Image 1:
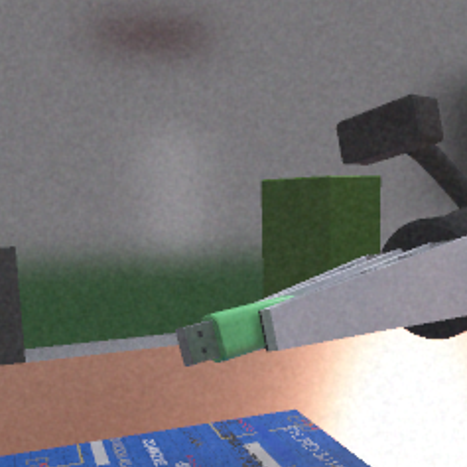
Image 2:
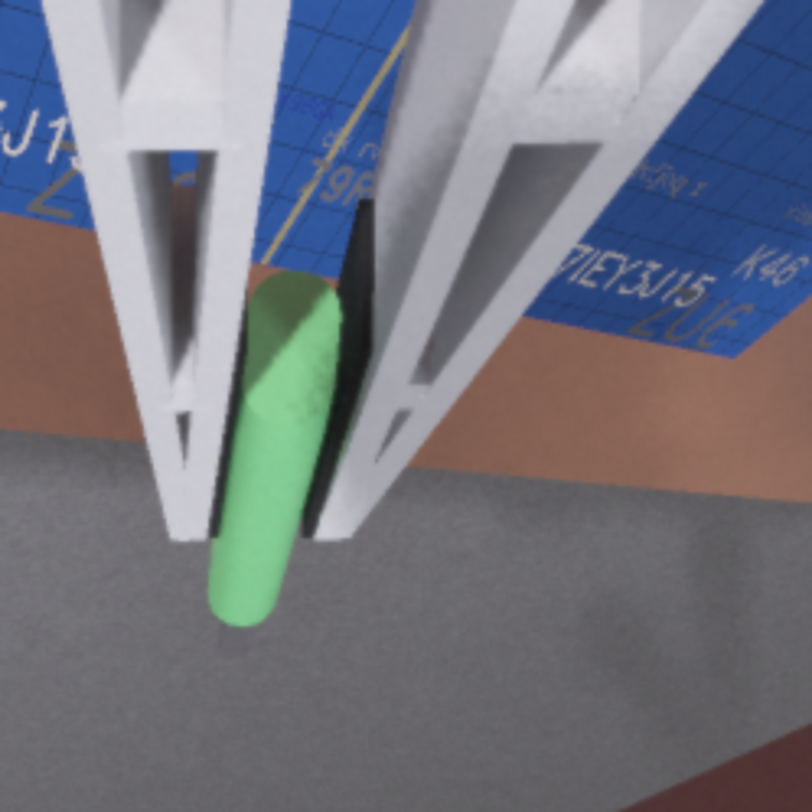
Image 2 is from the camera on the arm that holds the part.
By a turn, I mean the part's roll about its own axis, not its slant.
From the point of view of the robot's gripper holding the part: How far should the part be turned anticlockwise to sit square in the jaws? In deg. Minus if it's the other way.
4.2
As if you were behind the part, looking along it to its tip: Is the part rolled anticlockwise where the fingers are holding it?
no
